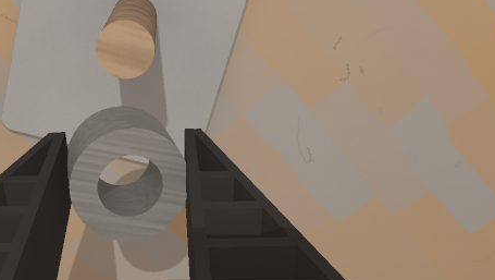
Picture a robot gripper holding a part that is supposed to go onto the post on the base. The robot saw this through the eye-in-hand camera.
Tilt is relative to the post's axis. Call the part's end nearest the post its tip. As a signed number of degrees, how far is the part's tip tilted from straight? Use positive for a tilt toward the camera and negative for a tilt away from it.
-4°
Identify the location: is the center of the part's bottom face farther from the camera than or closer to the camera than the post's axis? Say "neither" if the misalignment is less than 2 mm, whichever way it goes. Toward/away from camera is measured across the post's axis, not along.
Farther
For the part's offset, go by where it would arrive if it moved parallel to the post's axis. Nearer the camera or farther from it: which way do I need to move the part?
Nearer the camera.
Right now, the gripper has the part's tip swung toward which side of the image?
Left
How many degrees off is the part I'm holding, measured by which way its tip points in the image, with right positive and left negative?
-10°
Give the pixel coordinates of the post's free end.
x=125, y=49
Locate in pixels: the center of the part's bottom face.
x=120, y=158
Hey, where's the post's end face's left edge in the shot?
x=96, y=43
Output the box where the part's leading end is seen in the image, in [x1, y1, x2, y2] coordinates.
[66, 106, 172, 207]
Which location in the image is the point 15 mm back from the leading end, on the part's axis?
x=128, y=180
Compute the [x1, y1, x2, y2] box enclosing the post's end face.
[96, 20, 154, 78]
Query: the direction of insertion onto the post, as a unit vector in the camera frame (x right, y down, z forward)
[0.02, -0.38, 0.92]
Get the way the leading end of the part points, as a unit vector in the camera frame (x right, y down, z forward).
[-0.16, -0.34, 0.92]
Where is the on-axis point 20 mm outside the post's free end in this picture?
x=119, y=69
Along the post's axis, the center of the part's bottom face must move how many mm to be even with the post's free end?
Can't tell exactly from nearly end-on: about 0 to 13 mm. A side view would settle it.
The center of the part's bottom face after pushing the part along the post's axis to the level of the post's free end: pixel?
x=121, y=151
